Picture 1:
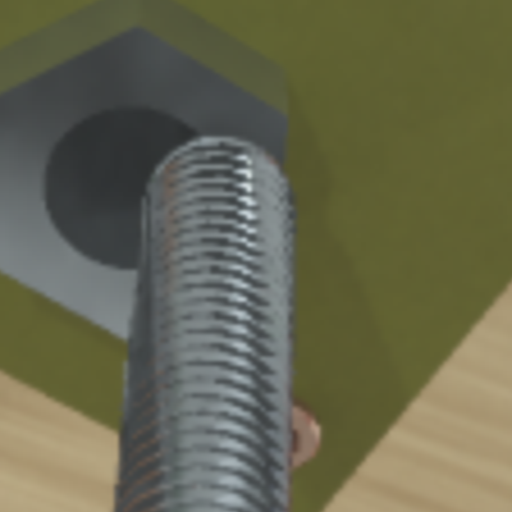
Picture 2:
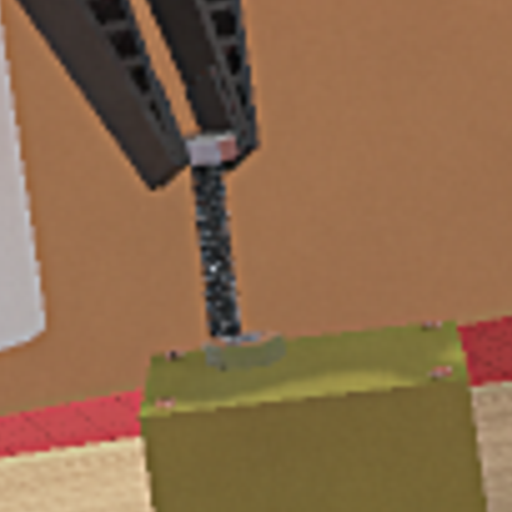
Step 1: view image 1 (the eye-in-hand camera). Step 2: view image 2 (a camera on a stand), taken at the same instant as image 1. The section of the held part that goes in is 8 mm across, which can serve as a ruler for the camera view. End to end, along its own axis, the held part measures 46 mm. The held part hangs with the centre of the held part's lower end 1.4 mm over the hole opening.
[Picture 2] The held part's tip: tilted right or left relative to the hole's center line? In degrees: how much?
2° left

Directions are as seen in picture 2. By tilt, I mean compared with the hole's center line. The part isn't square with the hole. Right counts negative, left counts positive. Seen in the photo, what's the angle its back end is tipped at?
-2°

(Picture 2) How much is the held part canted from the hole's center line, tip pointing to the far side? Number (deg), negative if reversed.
-1

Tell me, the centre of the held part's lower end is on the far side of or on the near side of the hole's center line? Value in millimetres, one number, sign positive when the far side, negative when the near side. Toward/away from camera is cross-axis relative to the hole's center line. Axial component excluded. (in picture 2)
-2.2

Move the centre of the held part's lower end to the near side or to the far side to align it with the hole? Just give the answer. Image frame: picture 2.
Far side
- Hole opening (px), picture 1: [132, 190]
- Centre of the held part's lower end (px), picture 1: [219, 203]
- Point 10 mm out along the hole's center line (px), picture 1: [129, 291]
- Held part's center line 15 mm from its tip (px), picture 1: [210, 361]
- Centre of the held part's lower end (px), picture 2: [225, 336]
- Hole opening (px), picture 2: [243, 337]
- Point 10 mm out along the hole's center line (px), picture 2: [236, 294]
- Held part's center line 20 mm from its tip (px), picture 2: [215, 248]
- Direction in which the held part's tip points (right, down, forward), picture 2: [0.12, 0.99, 0.06]
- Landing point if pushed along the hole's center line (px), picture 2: [226, 342]
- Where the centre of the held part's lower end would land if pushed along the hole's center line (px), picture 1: [219, 190]
